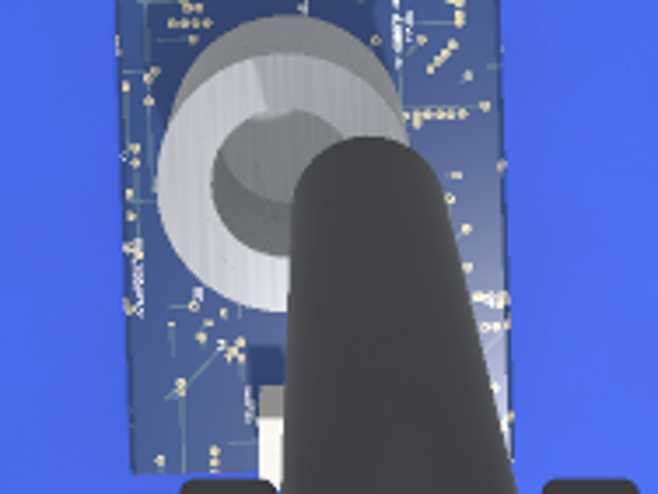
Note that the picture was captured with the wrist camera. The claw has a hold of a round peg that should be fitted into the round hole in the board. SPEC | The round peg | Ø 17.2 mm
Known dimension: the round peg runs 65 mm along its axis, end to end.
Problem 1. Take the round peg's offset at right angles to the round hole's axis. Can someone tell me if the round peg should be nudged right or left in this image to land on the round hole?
It should be nudged left.
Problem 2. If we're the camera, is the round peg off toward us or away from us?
toward us
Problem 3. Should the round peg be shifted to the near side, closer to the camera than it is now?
No
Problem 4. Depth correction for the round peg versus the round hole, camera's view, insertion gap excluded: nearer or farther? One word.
farther
